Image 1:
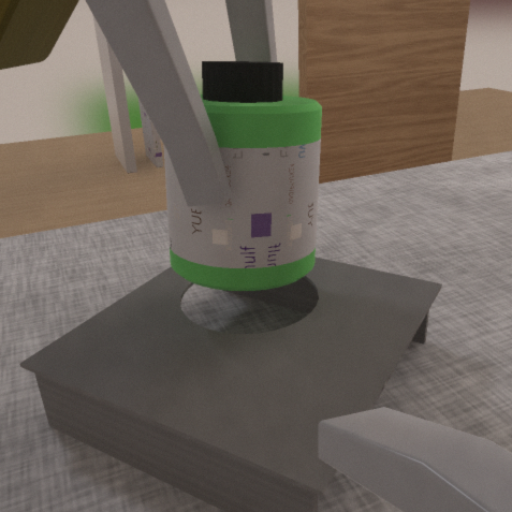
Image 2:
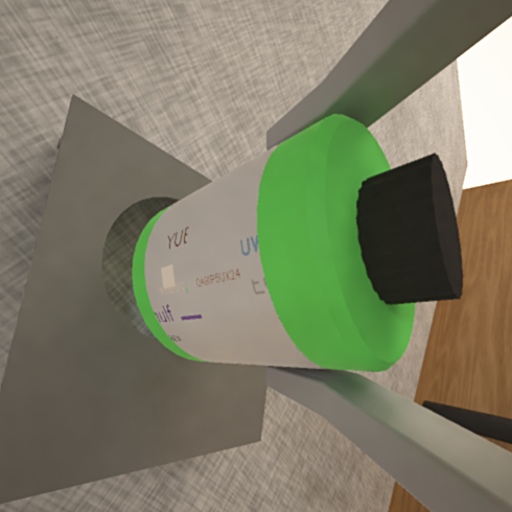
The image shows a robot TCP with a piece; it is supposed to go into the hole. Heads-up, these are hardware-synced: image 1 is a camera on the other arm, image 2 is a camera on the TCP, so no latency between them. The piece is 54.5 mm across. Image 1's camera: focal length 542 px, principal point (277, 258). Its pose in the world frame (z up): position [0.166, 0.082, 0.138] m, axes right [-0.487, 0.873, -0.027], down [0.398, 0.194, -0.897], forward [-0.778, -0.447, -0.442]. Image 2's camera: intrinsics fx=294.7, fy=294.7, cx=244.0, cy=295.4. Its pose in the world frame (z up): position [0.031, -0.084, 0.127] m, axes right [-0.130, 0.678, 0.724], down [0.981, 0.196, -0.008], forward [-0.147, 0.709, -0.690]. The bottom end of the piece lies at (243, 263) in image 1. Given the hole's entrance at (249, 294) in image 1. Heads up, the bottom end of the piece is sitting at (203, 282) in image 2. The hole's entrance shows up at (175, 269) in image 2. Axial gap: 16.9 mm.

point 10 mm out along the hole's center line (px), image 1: (248, 273)
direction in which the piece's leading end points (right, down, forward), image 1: [-0.02, 0.93, 0.36]
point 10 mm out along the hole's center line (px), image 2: (190, 267)
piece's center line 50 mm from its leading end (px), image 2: (336, 252)
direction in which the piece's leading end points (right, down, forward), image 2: [-0.73, 0.11, 0.67]
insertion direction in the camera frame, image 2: [-0.72, 0.01, 0.69]
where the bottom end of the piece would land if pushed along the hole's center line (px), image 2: (176, 283)
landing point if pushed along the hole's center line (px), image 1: (245, 301)
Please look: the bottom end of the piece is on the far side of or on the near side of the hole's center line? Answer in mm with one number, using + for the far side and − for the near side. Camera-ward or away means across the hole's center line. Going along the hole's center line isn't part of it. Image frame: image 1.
-5.3
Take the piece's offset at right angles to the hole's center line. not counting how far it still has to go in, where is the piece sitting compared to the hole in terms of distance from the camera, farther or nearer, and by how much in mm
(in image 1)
nearer, 5.3 mm
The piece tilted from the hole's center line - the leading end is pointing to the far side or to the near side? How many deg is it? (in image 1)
near side, 5°
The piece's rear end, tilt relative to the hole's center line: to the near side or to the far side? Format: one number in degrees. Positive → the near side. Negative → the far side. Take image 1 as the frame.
-5
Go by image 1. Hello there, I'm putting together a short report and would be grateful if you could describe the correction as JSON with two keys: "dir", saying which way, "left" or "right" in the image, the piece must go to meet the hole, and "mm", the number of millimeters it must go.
{"dir": "right", "mm": 1.8}
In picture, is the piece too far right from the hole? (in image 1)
No
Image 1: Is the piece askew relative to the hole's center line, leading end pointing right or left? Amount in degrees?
left, 3°
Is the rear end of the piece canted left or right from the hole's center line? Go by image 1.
right
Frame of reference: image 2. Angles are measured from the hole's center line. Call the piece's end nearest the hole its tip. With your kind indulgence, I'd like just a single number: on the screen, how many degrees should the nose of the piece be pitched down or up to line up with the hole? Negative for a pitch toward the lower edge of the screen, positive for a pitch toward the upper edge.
+6°
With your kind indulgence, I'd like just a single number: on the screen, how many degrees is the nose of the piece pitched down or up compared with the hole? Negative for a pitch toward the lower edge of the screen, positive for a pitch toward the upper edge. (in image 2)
-6°
